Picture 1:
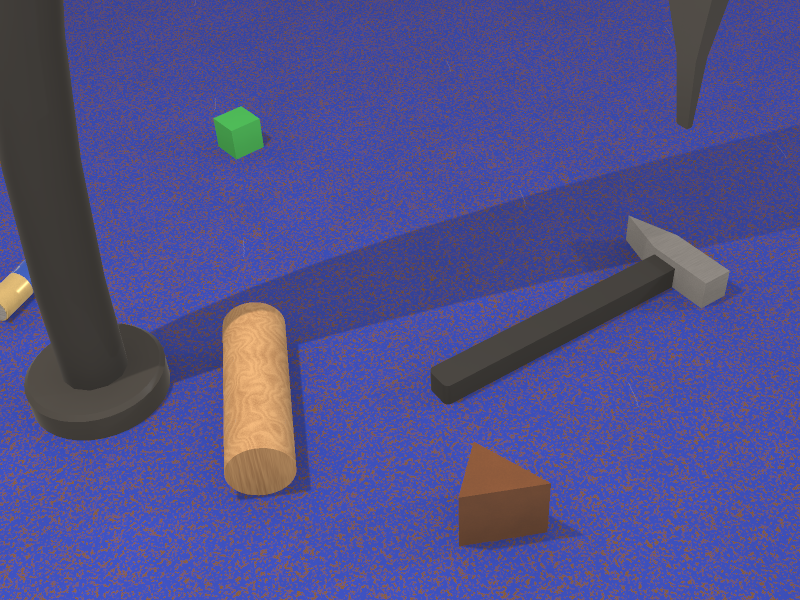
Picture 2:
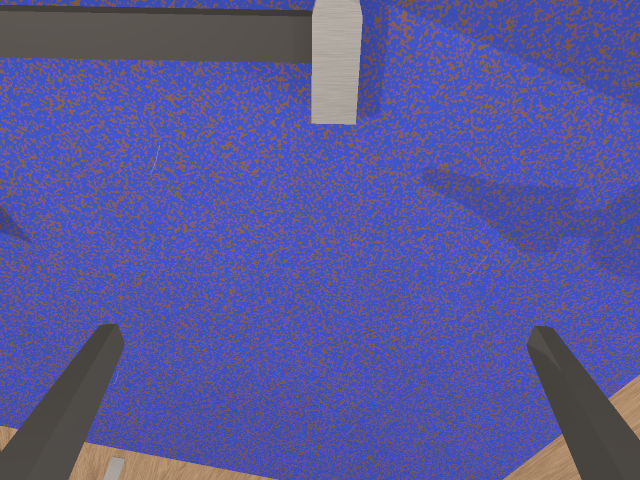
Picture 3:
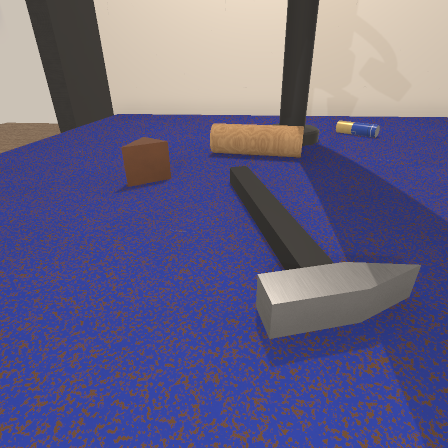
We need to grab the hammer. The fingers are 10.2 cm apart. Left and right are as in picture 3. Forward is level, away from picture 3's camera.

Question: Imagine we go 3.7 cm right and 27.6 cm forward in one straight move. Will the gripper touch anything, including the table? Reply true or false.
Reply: false
